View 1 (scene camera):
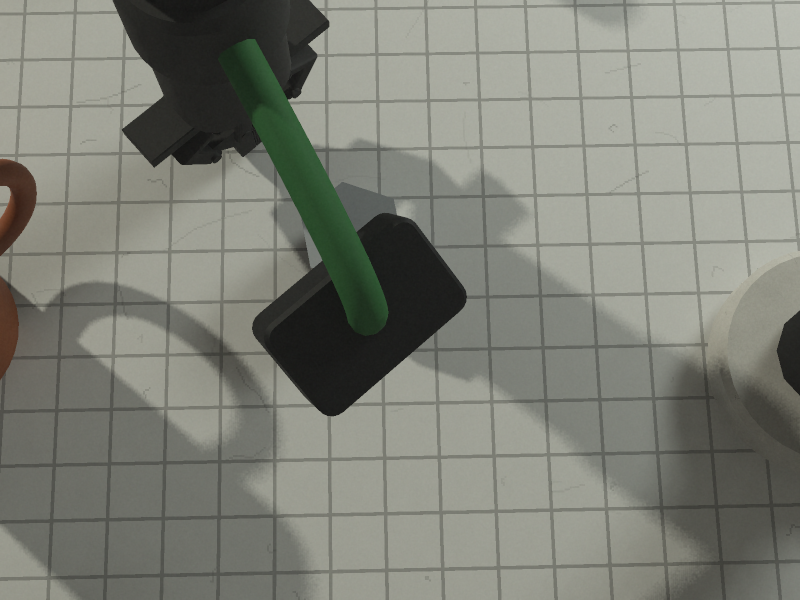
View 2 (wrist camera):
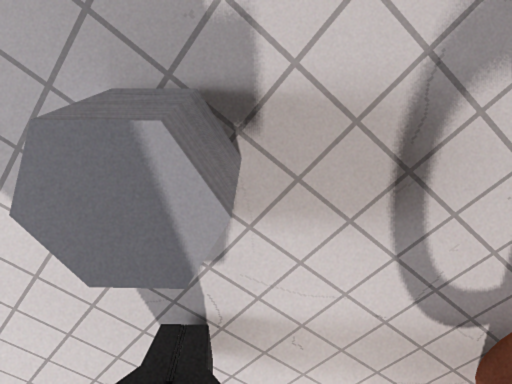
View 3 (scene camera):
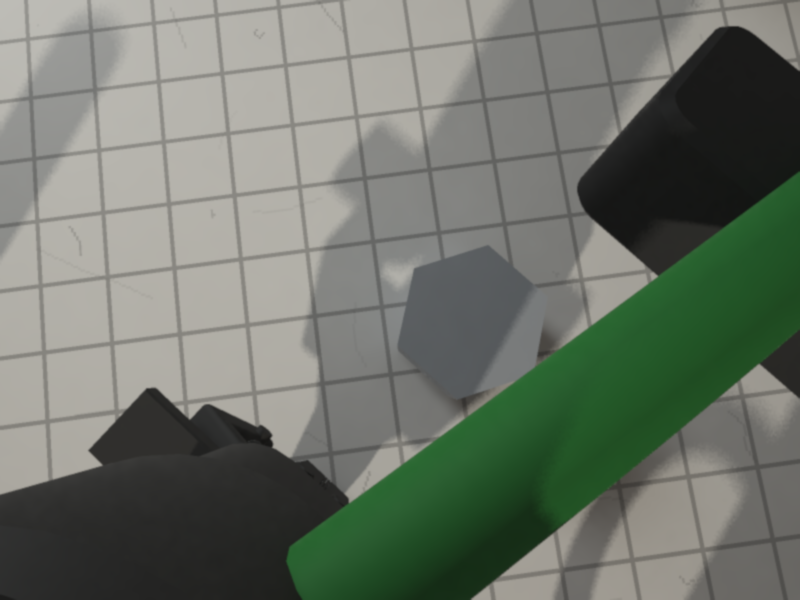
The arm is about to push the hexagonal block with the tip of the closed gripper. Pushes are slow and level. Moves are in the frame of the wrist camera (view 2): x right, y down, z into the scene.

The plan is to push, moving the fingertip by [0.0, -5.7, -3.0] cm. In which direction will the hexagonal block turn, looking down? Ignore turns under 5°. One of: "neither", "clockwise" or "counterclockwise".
neither

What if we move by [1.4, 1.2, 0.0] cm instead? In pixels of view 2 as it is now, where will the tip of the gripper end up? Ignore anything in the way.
[223, 376]
